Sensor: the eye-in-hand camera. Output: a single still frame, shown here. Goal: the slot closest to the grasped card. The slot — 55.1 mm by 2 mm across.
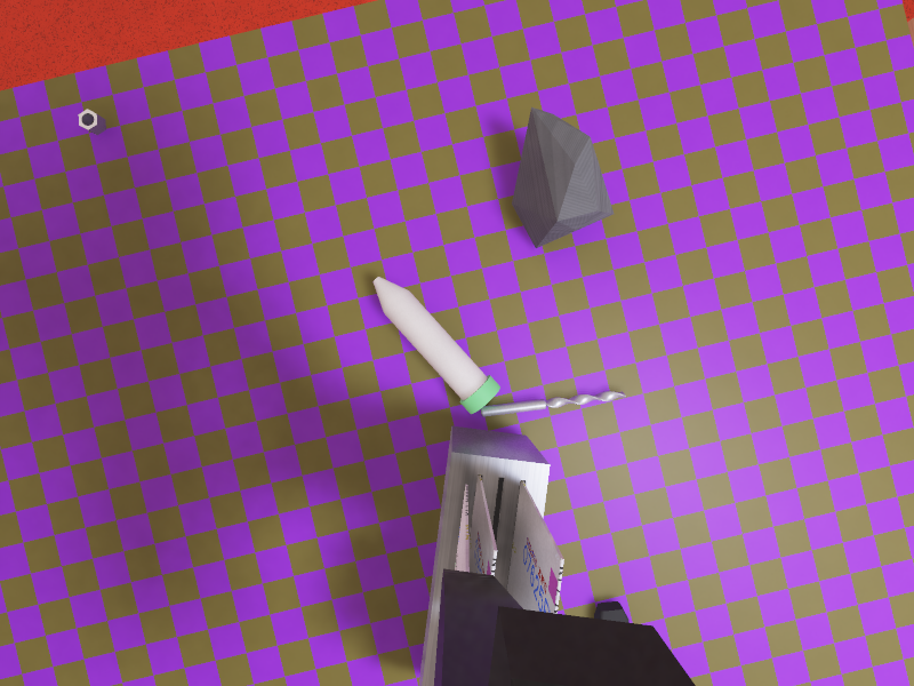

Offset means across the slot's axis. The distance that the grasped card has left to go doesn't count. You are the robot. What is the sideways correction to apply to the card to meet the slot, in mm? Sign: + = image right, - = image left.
+14.4 mm
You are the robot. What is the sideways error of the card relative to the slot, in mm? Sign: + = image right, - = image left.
-14.4 mm
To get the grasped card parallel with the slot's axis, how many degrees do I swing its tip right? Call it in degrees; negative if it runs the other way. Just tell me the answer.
-2
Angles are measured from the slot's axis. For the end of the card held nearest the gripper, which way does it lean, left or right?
left
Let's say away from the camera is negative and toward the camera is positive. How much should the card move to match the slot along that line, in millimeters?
-2.7 mm
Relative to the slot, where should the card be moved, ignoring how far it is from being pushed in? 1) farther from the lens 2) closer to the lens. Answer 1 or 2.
1
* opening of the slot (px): [493, 544]
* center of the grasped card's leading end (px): [457, 552]
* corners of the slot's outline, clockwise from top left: [499, 478], [504, 479], [487, 610], [482, 610]
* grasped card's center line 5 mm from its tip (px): [457, 560]
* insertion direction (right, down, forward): [0.00, 0.00, 1.00]
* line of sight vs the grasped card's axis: 31°
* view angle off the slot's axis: 30°
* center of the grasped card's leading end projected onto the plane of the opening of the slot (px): [457, 542]
